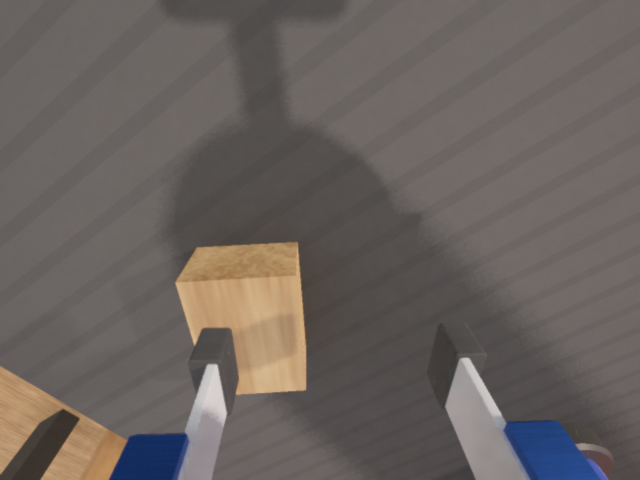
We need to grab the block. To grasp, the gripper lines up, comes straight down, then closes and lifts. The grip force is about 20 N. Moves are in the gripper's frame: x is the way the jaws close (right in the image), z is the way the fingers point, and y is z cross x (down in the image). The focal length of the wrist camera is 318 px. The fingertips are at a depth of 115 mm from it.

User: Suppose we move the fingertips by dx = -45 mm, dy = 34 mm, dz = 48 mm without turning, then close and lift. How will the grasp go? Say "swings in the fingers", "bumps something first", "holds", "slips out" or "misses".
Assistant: holds

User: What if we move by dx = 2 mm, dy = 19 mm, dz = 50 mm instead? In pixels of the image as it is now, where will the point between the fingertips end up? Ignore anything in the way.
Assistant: [328, 304]
